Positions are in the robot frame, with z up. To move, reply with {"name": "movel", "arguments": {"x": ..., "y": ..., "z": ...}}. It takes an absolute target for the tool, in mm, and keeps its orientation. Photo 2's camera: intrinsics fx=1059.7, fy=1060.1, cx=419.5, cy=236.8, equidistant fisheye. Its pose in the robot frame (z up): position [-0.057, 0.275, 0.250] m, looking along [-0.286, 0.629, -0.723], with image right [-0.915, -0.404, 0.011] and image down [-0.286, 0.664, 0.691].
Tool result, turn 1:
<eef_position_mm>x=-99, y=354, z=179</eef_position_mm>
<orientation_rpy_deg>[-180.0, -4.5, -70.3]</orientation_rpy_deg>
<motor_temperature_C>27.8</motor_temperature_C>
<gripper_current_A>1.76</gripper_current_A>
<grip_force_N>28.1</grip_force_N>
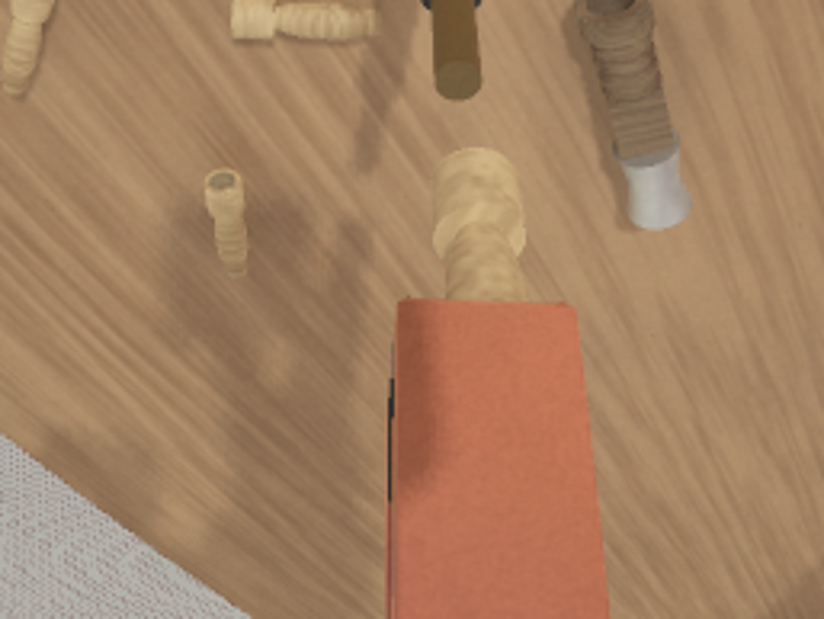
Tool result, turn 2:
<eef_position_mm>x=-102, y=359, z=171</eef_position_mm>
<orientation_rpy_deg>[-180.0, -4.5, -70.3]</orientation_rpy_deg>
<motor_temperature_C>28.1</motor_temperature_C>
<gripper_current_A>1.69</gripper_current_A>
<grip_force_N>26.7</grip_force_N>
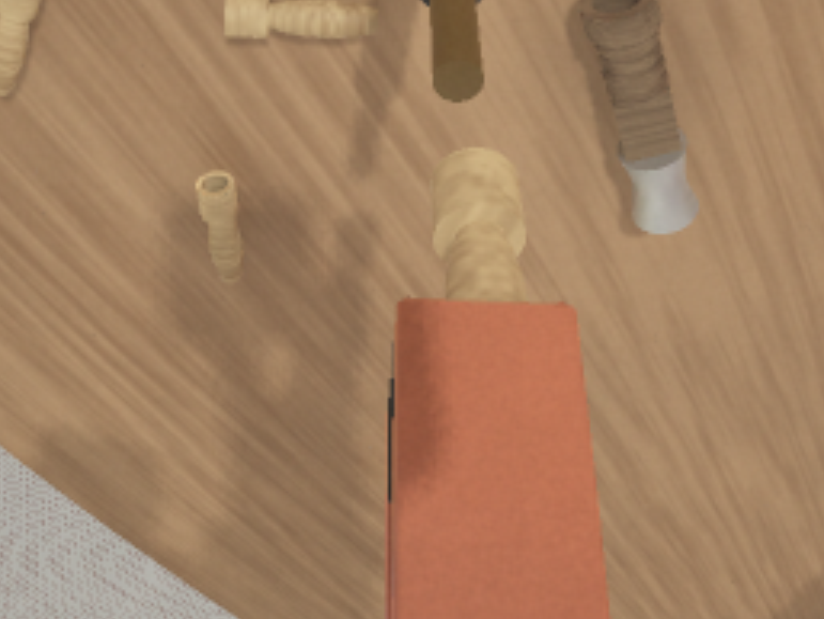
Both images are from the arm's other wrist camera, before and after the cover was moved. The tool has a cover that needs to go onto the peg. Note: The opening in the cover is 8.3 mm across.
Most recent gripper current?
1.69 A
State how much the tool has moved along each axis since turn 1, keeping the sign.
x=-3, y=5, z=-8
